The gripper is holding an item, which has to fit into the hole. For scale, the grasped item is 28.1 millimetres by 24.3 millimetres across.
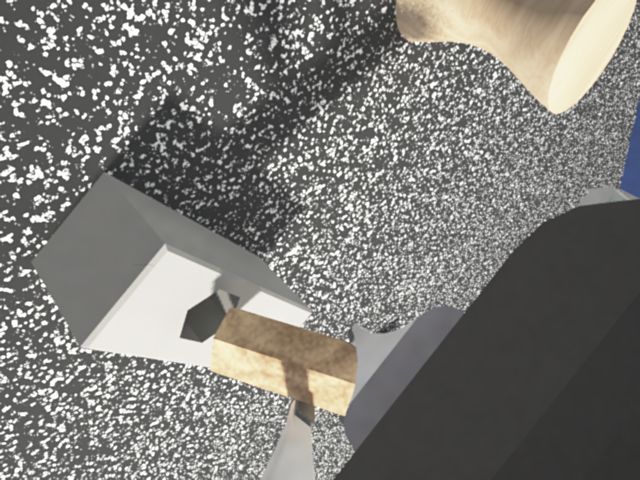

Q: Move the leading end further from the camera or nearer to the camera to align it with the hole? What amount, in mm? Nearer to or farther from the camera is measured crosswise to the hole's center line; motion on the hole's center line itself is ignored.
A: Further, 0.9 mm
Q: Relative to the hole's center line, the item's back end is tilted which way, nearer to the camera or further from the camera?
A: Further
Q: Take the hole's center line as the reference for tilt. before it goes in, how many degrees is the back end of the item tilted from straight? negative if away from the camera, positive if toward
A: -7.7°
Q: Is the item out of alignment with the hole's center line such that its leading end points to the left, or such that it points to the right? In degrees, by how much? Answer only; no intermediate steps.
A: Left, 29.7°
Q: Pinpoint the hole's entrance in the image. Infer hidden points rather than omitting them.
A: [210, 317]
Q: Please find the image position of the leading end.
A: [226, 338]
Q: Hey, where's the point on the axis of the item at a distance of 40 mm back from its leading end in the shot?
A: [323, 369]
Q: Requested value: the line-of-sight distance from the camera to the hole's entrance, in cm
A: 20.5 cm
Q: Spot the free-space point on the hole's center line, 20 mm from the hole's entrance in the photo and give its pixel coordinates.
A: [237, 350]
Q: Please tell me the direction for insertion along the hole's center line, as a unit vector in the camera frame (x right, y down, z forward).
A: [-0.64, -0.56, 0.52]
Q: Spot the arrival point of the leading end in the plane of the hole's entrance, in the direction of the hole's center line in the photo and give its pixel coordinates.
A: [209, 316]
